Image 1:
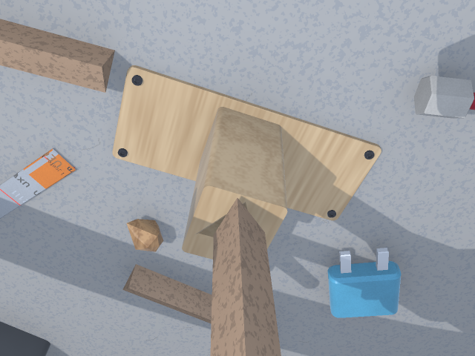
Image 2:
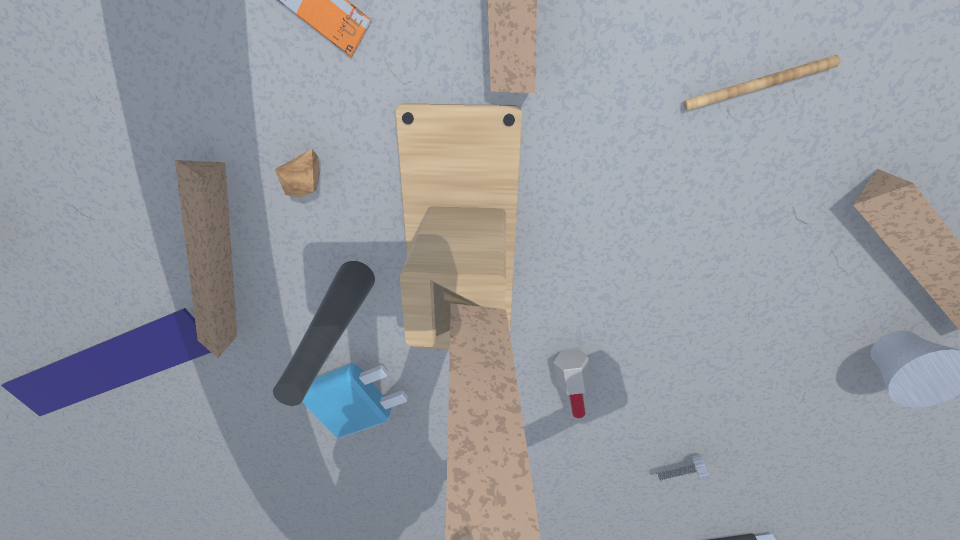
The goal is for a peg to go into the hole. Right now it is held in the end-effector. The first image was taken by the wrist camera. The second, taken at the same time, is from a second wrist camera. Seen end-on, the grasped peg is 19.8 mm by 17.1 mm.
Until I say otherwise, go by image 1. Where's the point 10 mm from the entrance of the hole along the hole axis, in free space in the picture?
(230, 249)
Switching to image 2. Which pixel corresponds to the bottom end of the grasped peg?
(475, 319)
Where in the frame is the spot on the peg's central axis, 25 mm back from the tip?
(478, 369)
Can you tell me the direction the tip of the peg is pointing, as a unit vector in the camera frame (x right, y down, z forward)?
[-0.03, -0.54, 0.84]
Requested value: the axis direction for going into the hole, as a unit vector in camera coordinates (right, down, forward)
[0.06, -0.49, 0.87]
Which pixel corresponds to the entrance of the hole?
(453, 312)
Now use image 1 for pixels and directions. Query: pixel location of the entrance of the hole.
(232, 231)
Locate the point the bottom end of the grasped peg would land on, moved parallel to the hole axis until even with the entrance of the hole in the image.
(239, 215)
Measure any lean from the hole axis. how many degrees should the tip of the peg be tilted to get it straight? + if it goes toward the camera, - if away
+4°
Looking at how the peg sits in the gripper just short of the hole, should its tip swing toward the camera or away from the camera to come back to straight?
Its tip should swing 4° toward the camera.
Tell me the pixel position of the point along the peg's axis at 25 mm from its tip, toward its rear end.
(241, 269)
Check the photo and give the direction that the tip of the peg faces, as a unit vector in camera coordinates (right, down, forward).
[-0.03, -0.54, 0.84]
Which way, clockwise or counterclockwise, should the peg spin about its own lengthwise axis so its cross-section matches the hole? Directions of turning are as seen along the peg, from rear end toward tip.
clockwise
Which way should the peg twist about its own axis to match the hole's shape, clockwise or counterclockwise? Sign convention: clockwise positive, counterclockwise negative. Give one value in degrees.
+21
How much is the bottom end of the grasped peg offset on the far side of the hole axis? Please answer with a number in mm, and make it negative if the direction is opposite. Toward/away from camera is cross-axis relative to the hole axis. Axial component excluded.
-8.3
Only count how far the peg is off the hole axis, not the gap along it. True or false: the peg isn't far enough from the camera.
True
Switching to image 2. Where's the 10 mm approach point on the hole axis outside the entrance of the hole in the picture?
(450, 329)
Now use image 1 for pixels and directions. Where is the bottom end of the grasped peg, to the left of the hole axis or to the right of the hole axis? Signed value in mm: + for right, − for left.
+2.2
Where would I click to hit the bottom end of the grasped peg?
(238, 222)
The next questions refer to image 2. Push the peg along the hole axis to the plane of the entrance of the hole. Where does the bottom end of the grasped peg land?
(476, 313)
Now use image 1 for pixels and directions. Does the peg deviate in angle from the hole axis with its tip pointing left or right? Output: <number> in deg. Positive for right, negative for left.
-4
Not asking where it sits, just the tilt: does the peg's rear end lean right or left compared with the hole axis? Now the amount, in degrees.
4° right
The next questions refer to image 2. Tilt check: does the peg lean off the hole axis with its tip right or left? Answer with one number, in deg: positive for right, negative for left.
-6
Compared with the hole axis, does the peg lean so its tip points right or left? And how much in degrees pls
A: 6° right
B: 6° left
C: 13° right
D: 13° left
B
